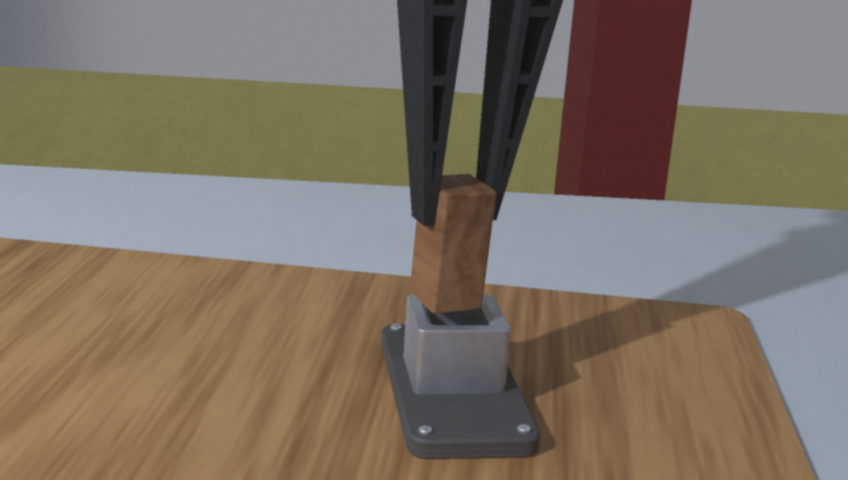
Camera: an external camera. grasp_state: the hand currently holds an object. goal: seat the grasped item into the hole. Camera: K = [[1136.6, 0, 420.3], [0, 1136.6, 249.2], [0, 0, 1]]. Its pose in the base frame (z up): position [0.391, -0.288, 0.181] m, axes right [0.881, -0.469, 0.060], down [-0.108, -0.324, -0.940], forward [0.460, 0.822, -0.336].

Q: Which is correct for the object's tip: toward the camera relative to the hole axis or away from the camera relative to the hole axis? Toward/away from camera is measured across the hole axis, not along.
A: Toward
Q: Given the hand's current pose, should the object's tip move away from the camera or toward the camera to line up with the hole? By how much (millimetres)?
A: 5.2 mm away
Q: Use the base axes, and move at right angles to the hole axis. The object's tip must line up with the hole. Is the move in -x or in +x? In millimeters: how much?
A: 6.6 mm +x
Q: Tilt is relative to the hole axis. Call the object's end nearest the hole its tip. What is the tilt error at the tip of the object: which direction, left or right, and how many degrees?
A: Left, 2°
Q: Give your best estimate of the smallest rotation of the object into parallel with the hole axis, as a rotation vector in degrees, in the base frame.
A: [-3, -1, 0]
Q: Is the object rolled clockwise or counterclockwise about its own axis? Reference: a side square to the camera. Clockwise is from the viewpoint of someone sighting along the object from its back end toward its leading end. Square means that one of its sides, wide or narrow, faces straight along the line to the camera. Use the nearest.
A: Counterclockwise
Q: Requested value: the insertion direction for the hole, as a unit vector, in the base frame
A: [0.00, 0.00, -1.00]
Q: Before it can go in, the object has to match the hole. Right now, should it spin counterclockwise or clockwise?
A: clockwise
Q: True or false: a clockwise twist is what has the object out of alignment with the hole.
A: False
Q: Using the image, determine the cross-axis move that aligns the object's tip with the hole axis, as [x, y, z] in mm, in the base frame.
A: [6.6, 2.1, 0.0]
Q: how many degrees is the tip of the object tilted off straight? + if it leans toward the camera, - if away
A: -2°
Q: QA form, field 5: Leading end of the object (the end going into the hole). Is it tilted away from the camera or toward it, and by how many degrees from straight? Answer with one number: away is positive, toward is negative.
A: 2°
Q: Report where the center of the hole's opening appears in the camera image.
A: (457, 312)
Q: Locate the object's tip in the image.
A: (445, 300)
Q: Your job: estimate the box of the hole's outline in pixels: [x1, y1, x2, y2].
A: [425, 300, 491, 323]
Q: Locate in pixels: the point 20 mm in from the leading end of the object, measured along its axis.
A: (451, 245)
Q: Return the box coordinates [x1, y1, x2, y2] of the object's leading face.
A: [410, 287, 480, 314]
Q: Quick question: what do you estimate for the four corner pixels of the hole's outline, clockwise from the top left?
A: (425, 300), (480, 301), (491, 323), (433, 323)
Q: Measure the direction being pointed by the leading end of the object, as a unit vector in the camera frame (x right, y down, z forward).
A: [-0.10, 0.93, 0.37]
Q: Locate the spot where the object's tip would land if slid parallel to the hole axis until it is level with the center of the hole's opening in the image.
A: (443, 316)
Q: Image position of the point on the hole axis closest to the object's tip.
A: (458, 295)
